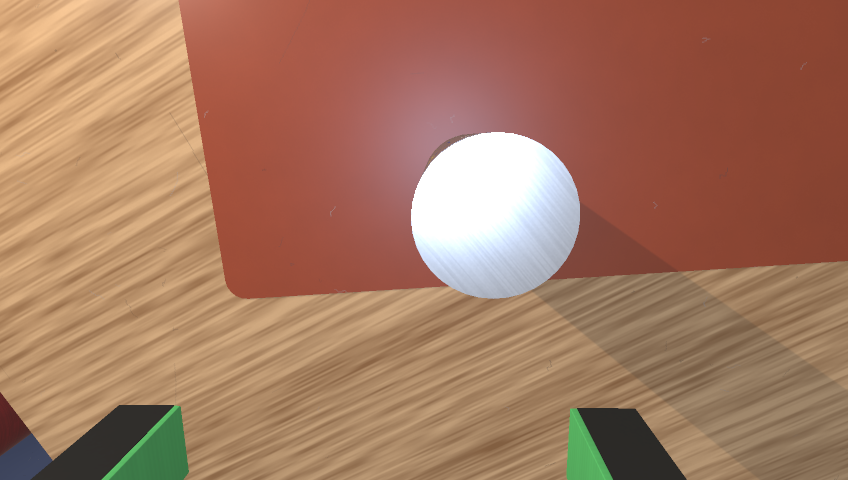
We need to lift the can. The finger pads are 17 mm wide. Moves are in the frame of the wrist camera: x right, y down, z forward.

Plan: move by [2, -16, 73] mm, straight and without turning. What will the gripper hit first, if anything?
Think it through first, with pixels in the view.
Path of the gripper's tip: [374, 440] to [399, 320]
Height above the table: 186 mm to 112 mm
Nothing is in the way.
Answer: Nothing
